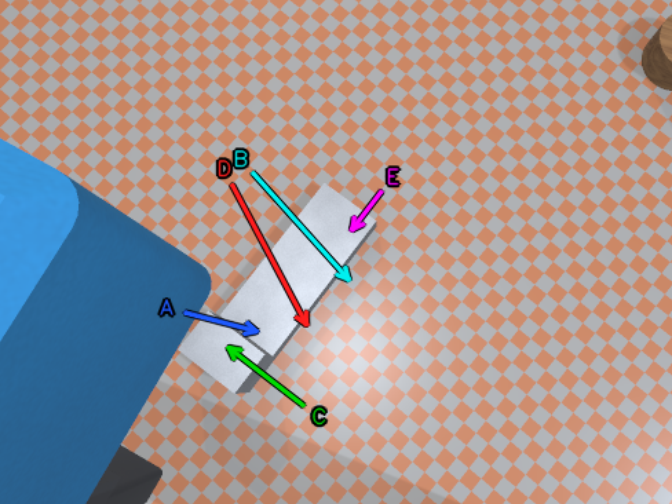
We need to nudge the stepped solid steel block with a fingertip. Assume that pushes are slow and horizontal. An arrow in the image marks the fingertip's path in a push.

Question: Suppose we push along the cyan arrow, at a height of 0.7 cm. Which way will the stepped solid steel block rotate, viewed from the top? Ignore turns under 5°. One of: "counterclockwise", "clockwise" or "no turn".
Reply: clockwise
